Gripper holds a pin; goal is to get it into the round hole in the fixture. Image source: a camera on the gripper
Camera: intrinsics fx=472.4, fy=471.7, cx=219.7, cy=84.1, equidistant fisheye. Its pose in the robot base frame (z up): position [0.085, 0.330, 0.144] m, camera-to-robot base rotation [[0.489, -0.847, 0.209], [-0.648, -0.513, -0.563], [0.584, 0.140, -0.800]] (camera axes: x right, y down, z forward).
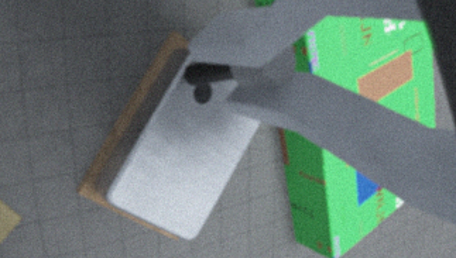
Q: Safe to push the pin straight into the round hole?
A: No. Swing the pin's rear end 14° down in the image, pivoting on its tip. Move the pin 5.0 mm down in the image and 7.5 mm farther from the camera. Then slide it straight in.

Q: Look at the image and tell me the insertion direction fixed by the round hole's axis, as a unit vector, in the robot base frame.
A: [0.00, 0.00, -1.00]

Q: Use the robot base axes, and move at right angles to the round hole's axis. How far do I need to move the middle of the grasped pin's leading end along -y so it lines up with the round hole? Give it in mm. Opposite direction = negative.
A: 8.7

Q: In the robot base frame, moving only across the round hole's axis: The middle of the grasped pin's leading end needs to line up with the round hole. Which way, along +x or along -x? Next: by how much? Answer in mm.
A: -x, 2.2 mm

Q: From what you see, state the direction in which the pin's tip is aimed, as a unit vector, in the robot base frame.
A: [-0.24, -0.07, -0.97]

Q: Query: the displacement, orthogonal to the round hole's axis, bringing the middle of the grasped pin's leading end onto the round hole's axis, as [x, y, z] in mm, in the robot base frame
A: [-2.2, -8.7, 0.0]
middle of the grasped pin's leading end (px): (193, 74)
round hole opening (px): (203, 92)
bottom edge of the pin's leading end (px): (191, 86)
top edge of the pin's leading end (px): (194, 63)
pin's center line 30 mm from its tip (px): (259, 61)
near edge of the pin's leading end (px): (183, 72)
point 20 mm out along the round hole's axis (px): (240, 103)
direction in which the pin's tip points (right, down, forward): [-0.64, 0.10, 0.76]
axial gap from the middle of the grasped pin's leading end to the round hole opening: 2.8 mm
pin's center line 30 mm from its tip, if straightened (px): (253, 88)
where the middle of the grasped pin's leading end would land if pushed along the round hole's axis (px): (188, 73)
